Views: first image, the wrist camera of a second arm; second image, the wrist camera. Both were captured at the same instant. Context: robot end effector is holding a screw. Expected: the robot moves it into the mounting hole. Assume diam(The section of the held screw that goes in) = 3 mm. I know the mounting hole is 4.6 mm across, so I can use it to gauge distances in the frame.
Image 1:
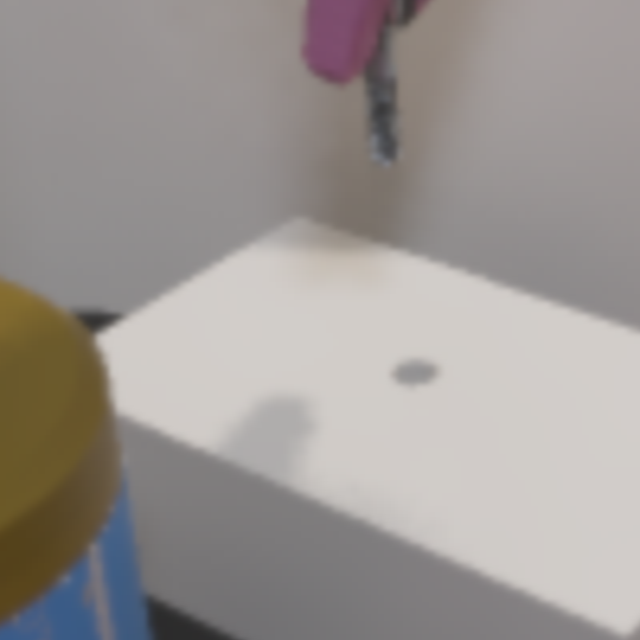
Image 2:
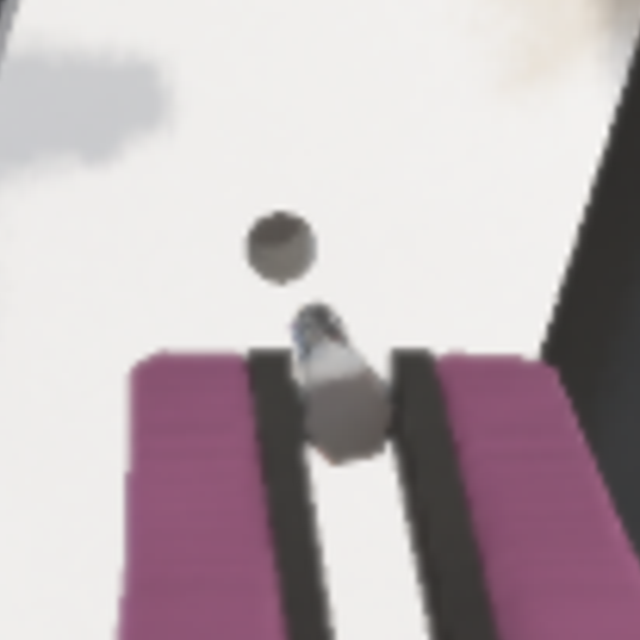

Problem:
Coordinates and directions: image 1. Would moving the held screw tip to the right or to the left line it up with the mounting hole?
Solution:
Right
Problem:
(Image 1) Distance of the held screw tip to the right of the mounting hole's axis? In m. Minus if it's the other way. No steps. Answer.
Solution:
-0.001
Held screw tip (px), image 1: (385, 156)
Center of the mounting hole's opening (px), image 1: (414, 372)
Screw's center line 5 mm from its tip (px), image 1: (381, 105)
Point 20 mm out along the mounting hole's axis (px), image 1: (399, 182)
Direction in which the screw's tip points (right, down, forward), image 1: [0.06, 0.90, 0.43]
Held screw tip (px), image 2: (316, 327)
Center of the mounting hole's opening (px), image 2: (281, 248)
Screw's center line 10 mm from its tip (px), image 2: (334, 380)
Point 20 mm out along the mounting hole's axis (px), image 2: (311, 337)
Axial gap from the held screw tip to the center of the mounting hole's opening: 0.022 m
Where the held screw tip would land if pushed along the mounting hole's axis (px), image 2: (282, 228)
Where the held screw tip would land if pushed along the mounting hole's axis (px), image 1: (403, 370)
